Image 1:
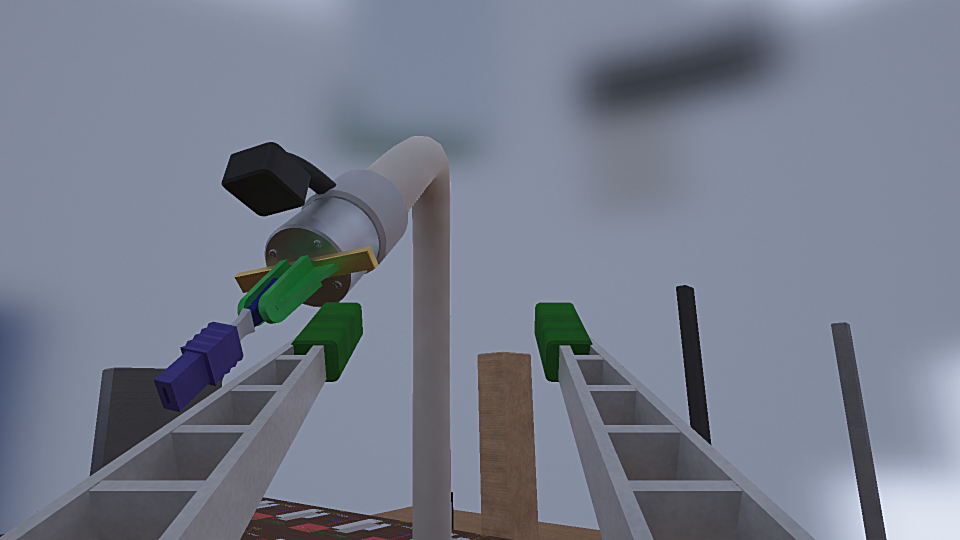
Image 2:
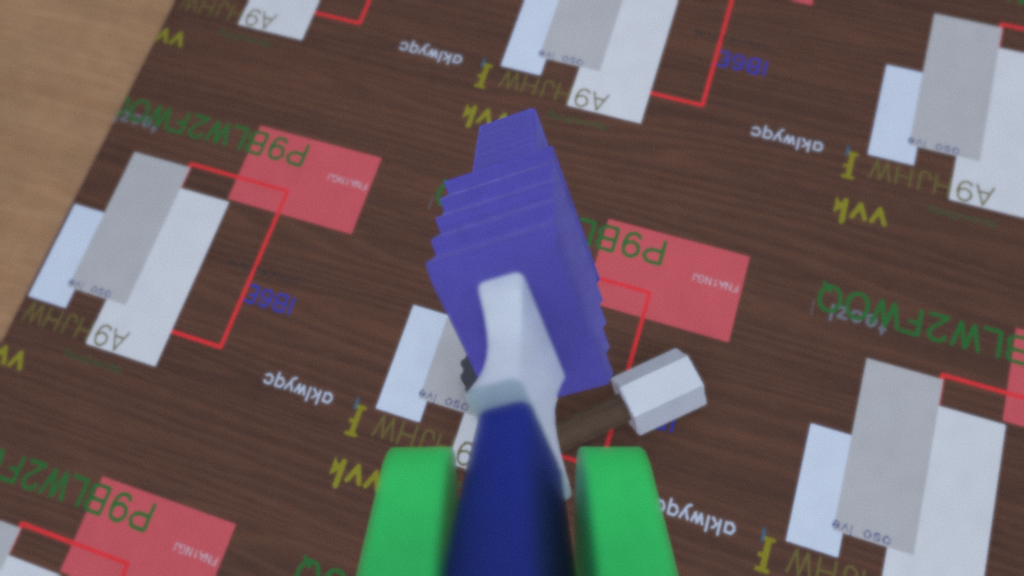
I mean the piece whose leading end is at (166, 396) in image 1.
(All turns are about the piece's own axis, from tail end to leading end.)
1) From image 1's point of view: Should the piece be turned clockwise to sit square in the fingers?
No
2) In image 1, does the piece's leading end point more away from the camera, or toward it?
Toward
